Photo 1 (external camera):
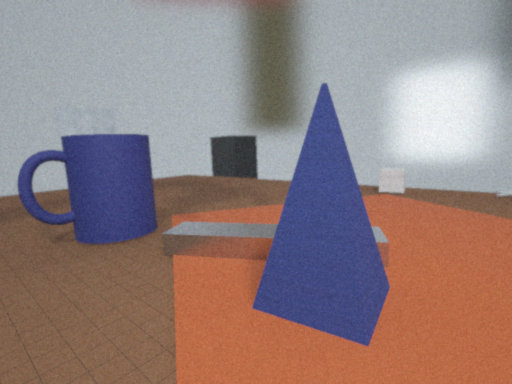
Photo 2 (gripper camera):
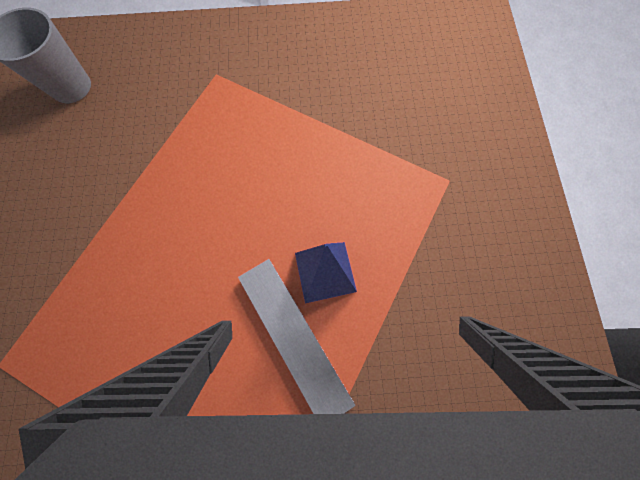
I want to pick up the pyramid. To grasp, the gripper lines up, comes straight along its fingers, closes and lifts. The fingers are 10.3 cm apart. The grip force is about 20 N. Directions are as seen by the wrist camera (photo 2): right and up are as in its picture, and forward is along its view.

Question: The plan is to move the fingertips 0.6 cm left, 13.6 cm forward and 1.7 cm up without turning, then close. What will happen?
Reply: It slips out as the fingers close.

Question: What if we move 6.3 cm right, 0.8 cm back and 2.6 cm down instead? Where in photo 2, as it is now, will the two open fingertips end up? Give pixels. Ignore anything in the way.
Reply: (374, 393) and (613, 390)

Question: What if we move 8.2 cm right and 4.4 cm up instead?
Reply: (411, 232) and (639, 228)

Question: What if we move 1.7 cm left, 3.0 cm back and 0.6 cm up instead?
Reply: (165, 333) and (445, 328)

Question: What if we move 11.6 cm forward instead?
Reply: (269, 291) and (399, 288)

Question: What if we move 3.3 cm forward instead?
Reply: (247, 313) and (434, 310)

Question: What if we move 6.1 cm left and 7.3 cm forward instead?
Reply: (169, 300) and (323, 297)

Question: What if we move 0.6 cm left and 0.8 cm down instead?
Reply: (218, 345) and (445, 342)
